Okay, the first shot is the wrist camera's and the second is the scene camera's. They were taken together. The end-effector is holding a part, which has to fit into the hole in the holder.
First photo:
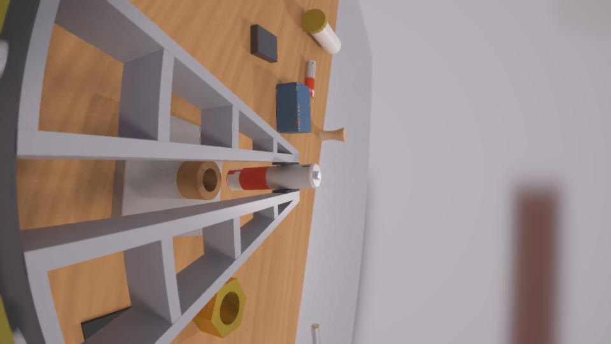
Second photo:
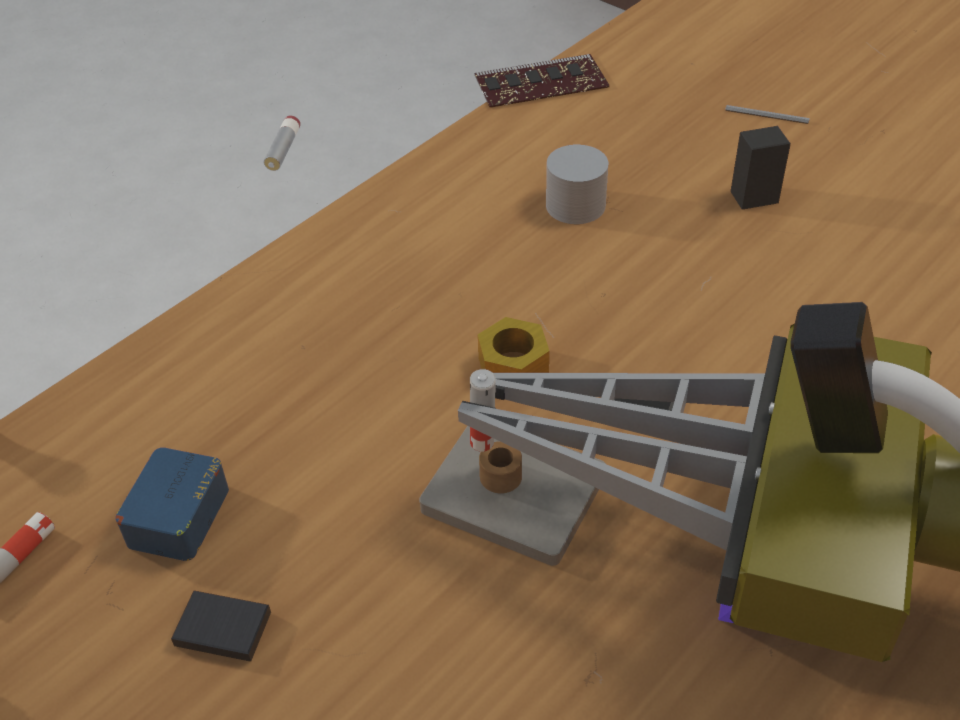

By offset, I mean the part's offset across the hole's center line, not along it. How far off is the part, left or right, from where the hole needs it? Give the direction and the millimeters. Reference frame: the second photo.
8.0 mm left
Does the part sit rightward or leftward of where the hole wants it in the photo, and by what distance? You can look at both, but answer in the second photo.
Leftward, 8.0 mm
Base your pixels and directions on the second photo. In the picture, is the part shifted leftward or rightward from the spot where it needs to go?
It's shifted leftward.
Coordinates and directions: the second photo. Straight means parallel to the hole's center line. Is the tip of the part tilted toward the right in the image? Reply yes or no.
no
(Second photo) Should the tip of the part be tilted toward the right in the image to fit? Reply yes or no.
yes
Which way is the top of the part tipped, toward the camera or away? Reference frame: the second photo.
toward
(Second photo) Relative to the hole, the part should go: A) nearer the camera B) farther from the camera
A
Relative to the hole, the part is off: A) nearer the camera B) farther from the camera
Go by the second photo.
B
